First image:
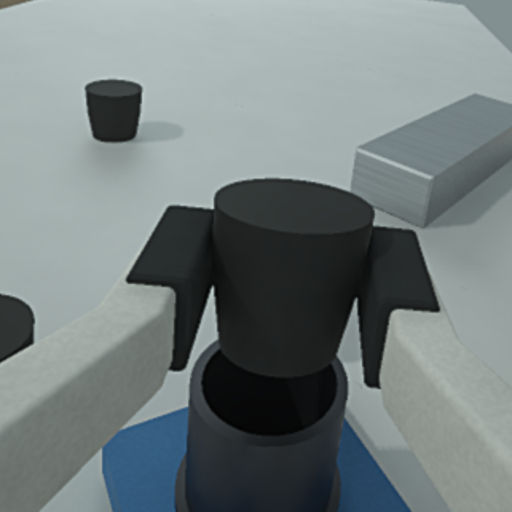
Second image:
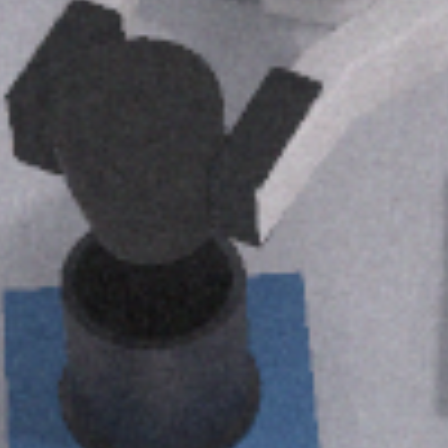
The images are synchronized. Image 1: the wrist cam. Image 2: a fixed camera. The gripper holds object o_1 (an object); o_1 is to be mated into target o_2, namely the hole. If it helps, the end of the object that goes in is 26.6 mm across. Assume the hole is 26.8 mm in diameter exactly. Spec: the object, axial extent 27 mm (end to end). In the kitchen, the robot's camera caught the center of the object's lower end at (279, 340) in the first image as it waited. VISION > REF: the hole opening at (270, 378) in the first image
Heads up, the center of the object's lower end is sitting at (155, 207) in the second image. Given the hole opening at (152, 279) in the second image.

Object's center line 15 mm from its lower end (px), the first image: (288, 264)
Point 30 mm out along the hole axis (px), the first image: (284, 249)
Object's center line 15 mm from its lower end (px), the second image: (144, 153)
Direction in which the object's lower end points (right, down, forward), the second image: [0.10, 0.41, 0.91]
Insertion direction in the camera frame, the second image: [0.02, 0.54, 0.84]
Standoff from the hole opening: 13.0 mm
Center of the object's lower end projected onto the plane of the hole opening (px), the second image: (159, 262)
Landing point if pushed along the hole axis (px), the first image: (273, 394)
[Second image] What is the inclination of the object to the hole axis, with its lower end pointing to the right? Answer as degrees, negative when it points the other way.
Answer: 5
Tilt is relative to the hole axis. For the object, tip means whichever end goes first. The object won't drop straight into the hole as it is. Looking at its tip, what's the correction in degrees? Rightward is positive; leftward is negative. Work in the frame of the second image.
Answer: -5°
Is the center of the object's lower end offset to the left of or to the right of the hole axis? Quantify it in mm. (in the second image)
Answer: 1.2 mm right
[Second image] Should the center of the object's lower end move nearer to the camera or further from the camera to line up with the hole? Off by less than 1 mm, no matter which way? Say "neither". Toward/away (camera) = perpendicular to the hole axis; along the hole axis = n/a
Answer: Nearer
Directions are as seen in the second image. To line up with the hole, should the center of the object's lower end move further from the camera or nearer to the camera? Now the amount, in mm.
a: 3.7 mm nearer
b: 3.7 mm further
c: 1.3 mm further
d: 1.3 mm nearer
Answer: a
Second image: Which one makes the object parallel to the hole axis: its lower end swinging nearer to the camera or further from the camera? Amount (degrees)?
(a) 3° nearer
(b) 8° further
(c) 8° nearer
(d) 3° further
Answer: c
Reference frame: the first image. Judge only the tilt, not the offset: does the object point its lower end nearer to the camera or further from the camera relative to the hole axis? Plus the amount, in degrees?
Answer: 9° nearer
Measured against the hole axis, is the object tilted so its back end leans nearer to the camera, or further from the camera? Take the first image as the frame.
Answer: Further
